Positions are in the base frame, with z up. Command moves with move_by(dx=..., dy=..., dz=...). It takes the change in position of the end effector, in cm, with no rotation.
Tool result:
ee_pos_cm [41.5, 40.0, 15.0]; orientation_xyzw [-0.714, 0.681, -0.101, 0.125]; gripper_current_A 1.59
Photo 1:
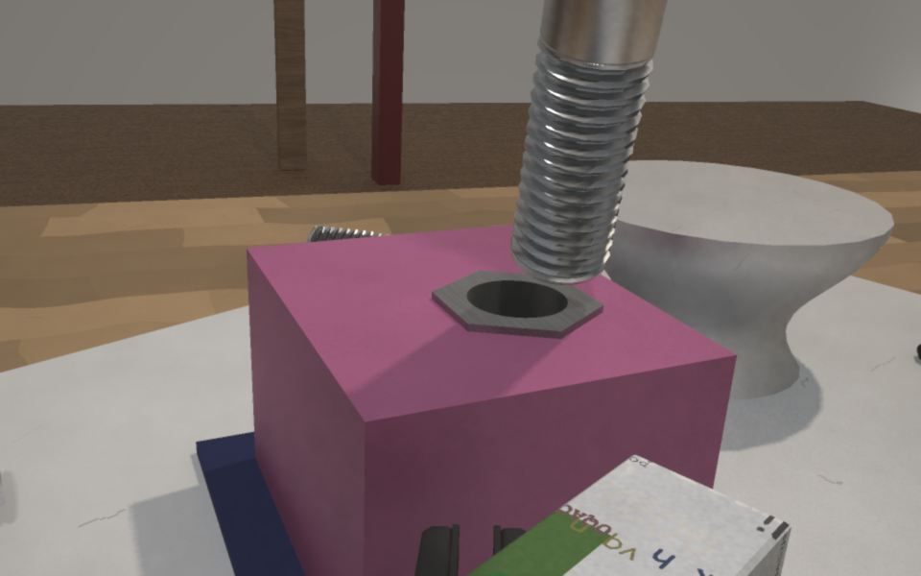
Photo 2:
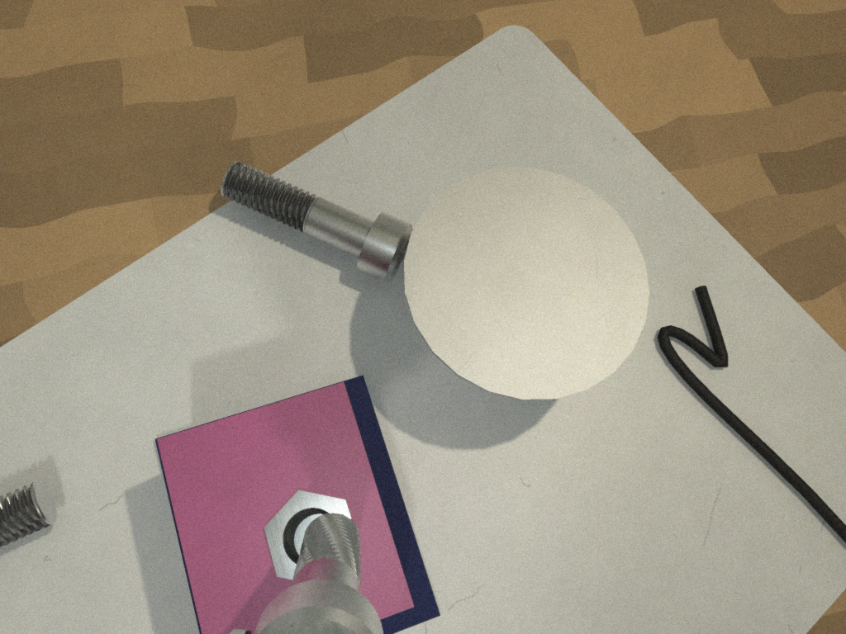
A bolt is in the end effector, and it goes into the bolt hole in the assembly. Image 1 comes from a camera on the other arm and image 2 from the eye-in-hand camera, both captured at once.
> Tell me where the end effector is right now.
[41.5, 40.0, 15.0]
